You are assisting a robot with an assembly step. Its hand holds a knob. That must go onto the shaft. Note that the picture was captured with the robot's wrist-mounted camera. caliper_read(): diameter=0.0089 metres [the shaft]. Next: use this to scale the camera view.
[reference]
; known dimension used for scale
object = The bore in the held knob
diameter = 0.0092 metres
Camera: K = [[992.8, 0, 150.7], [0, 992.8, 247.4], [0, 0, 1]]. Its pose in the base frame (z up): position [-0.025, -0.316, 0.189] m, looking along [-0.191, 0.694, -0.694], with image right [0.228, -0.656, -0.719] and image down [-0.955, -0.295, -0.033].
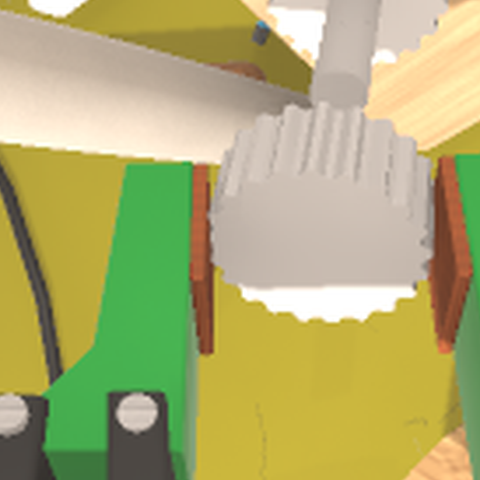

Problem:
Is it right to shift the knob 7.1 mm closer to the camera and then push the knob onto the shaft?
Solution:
Not yet. Swing the knob's back end 3 deg closer to the camera, pivoting on its leading end. Then make that move, and push it straight on.

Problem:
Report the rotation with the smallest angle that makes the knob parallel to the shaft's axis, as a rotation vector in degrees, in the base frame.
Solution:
[0, 2, 2]

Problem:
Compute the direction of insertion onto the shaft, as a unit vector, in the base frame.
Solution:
[0.59, 0.53, -0.61]

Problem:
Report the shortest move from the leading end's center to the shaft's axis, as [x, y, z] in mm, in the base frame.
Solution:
[5.7, -1.9, 3.9]

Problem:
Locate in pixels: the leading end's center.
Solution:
[325, 185]

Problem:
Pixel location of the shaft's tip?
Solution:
[339, 95]

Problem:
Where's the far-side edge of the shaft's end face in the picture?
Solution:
[335, 118]

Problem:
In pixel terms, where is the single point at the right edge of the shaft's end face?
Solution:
[368, 99]

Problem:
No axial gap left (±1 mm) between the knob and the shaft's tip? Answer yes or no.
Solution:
no

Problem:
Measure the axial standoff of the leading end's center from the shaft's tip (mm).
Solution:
12.6 mm

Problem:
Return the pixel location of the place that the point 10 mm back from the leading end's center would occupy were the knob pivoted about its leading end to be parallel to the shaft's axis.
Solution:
[318, 231]

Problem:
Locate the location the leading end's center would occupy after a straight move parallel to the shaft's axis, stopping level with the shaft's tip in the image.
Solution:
[334, 131]

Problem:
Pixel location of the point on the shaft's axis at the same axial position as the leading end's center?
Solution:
[330, 148]
